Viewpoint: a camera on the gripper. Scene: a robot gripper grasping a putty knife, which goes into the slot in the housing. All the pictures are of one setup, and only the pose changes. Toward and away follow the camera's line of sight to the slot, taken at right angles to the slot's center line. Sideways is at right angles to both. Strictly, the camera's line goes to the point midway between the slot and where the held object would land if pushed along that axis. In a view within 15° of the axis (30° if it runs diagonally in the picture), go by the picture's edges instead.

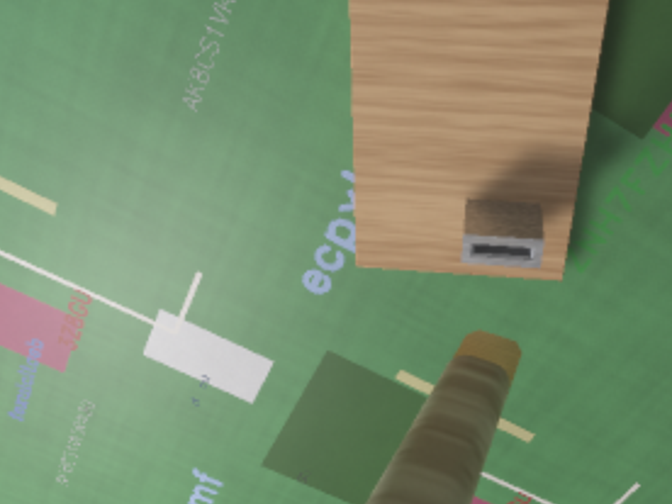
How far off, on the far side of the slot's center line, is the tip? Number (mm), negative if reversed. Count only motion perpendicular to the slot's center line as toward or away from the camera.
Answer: 13
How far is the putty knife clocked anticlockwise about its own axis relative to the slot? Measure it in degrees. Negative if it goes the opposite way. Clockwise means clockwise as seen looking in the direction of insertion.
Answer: -10
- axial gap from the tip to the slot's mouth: 23 mm

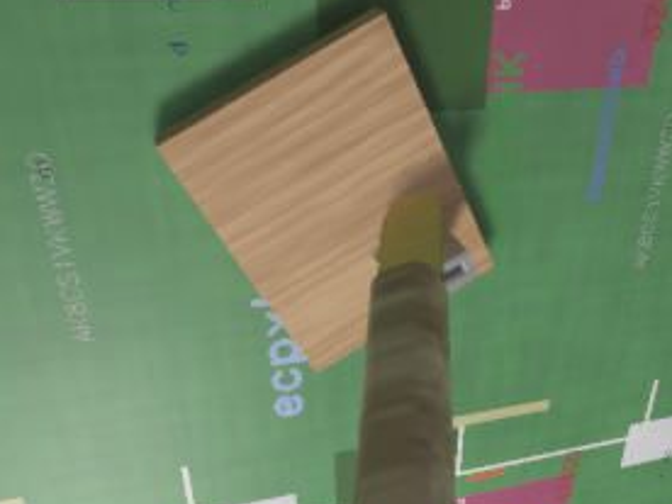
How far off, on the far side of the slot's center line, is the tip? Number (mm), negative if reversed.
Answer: -31
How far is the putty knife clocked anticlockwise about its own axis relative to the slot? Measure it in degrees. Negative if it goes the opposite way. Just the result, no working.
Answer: 1
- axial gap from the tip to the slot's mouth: 10 mm

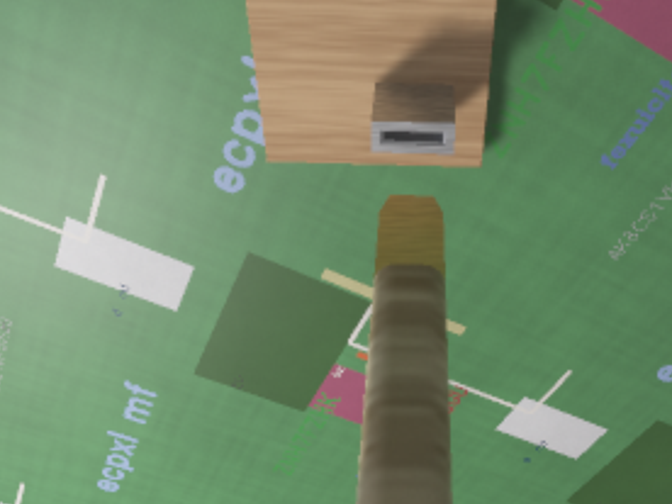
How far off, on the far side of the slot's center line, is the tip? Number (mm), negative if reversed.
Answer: 0
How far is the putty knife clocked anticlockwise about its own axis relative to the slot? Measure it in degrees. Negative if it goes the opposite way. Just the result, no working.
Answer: 0
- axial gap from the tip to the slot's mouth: 30 mm

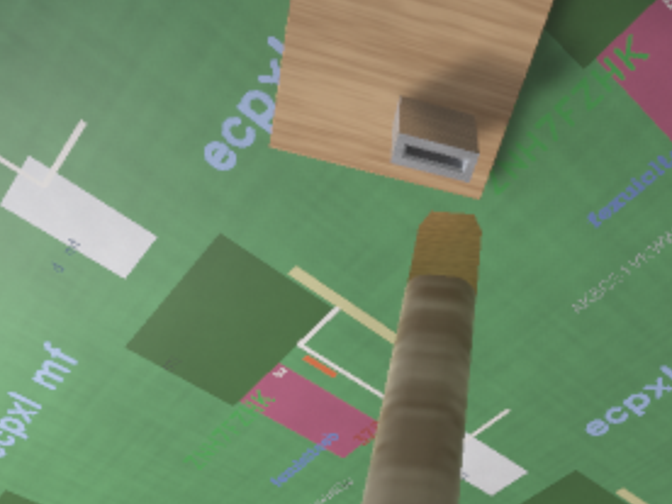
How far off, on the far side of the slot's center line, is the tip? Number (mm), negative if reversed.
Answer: 1
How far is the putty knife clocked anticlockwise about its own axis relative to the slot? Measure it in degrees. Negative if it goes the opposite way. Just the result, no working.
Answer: 14
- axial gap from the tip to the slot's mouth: 27 mm

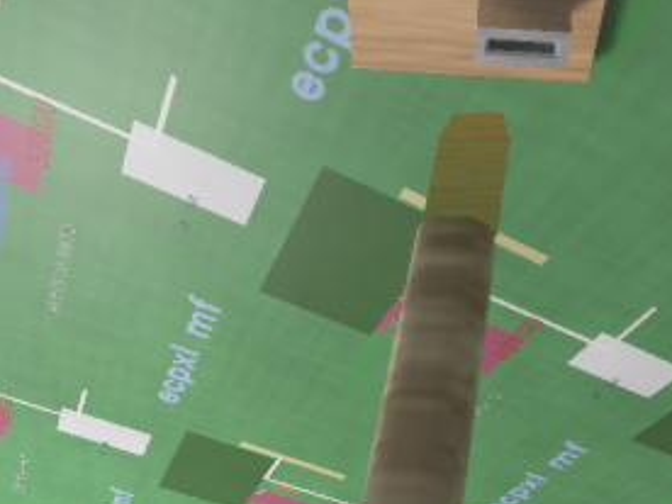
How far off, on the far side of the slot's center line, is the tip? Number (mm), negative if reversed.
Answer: -1
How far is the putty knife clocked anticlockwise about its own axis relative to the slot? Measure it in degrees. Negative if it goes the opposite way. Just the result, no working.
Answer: 10
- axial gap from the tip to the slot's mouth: 29 mm

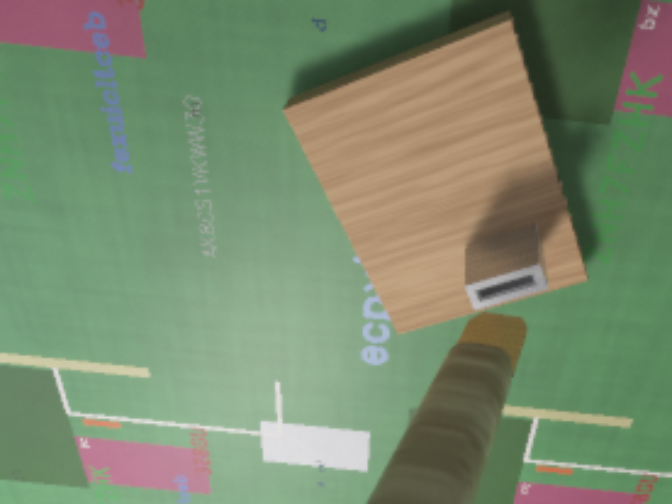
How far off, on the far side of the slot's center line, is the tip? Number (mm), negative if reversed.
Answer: -6
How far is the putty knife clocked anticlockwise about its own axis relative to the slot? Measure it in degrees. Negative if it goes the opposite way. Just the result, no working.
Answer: -23
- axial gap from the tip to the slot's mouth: 22 mm

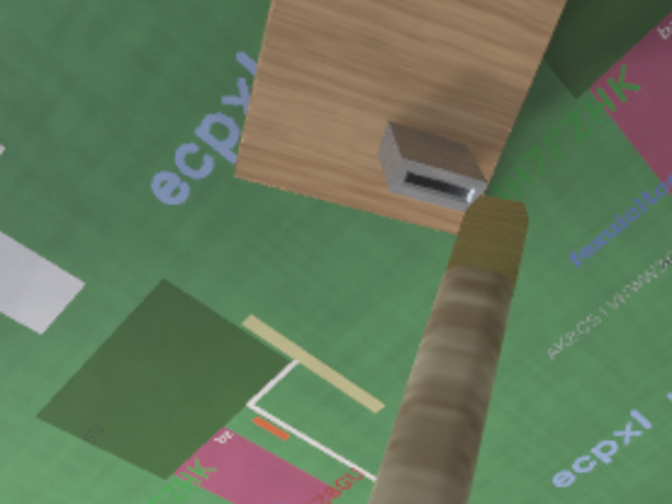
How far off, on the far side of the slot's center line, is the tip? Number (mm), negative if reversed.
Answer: 7
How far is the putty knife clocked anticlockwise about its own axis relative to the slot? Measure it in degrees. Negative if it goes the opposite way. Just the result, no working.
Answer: 17
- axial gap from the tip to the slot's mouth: 7 mm

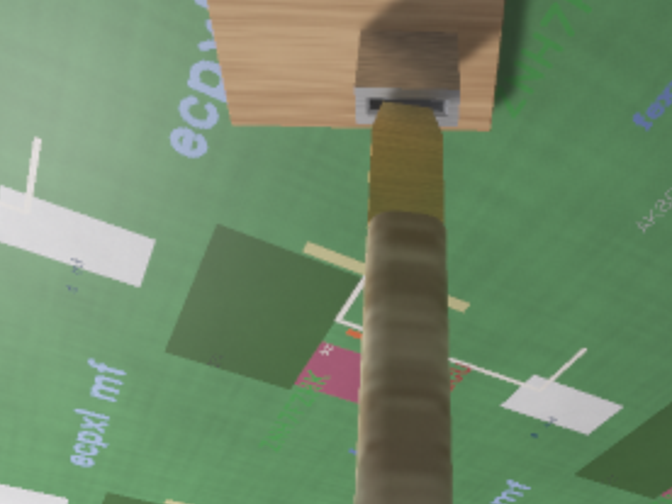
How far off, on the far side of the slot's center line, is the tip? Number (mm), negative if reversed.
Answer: -1
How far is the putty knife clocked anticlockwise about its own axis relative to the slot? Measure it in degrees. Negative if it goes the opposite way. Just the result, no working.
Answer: -8
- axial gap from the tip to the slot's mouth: 0 mm
